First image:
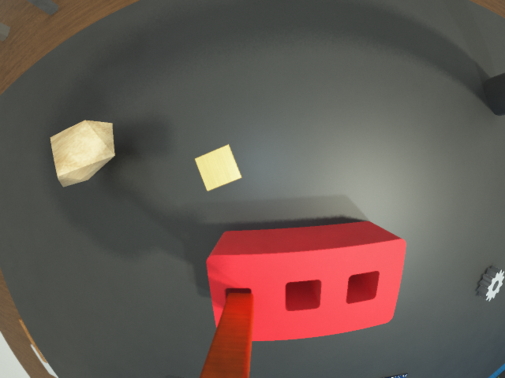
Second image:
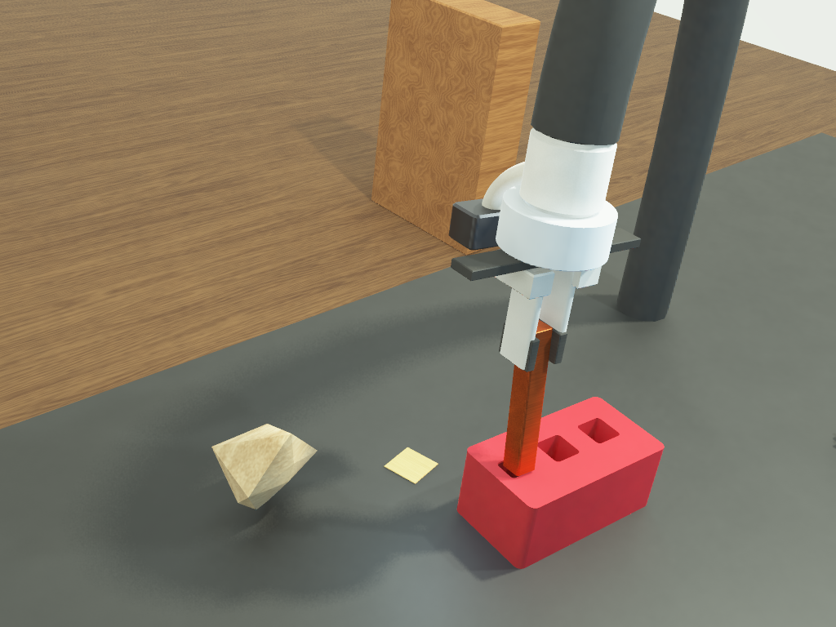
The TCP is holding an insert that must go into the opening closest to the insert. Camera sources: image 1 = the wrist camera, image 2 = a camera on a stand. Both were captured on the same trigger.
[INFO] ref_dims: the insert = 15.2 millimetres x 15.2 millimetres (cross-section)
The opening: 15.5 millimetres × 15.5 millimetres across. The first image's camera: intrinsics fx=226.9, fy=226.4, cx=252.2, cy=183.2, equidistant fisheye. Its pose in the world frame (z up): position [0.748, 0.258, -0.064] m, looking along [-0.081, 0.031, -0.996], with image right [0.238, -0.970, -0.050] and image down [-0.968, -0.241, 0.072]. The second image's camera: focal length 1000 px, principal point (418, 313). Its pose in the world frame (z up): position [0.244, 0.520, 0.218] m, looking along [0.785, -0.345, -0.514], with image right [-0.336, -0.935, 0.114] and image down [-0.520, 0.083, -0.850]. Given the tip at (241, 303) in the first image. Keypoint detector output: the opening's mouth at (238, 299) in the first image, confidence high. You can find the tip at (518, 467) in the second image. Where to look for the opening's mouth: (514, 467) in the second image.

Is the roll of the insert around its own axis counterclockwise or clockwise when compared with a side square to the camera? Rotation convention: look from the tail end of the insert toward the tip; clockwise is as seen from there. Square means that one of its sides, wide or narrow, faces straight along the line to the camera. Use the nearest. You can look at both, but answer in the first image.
Counterclockwise

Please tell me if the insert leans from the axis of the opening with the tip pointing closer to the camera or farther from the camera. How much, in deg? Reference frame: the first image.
Farther, 7 degrees
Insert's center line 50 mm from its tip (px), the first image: (230, 356)
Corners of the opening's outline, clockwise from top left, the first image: (224, 288), (250, 288), (252, 309), (227, 309)
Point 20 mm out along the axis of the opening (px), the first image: (234, 318)
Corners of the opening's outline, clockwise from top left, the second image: (496, 463), (515, 456), (531, 470), (513, 478)
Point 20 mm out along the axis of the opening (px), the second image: (519, 442)
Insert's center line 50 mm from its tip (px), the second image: (526, 398)
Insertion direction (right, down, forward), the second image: [-0.11, 0.85, 0.51]
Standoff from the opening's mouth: 1 mm
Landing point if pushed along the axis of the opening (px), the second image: (518, 468)
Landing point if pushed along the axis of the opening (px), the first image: (241, 302)

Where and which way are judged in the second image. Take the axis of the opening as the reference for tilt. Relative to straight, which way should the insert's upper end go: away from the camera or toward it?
Its upper end should go toward the camera.

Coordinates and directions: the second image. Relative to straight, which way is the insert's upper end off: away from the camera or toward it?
Its upper end is off away from the camera.

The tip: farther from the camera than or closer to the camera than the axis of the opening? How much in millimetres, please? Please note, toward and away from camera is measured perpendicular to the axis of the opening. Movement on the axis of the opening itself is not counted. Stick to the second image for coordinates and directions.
Closer, 1 mm
